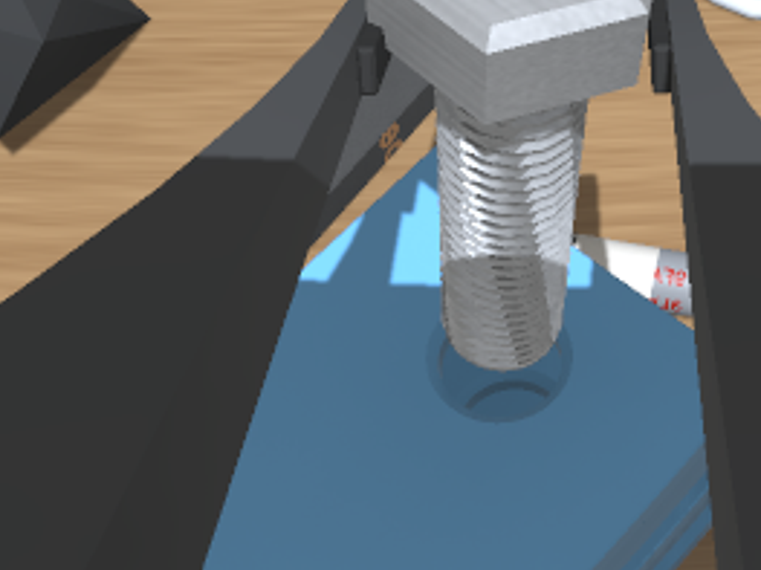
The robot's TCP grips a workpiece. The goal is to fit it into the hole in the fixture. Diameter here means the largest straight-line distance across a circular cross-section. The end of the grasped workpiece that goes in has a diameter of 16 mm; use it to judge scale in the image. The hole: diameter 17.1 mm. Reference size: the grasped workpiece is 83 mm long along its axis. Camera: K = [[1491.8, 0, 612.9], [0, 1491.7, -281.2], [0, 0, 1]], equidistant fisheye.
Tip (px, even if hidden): (501, 320)
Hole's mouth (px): (499, 356)
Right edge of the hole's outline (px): (560, 346)
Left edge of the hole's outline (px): (437, 365)
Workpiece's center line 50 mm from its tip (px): (511, 119)
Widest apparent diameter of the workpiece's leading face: 110 px
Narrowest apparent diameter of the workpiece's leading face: 96 px
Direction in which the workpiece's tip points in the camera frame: [-0.08, 0.74, 0.66]
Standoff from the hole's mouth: 10.7 mm
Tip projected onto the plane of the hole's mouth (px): (507, 352)
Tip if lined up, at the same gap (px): (493, 324)
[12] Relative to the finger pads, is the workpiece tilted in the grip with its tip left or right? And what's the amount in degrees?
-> Left, 5°
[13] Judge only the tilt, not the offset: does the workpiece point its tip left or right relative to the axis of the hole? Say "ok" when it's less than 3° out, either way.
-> Left
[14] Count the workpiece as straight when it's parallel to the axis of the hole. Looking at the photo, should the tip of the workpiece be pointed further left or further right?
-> It should be pointed further right.
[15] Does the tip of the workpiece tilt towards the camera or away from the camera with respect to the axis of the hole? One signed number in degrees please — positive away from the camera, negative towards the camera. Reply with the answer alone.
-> 1
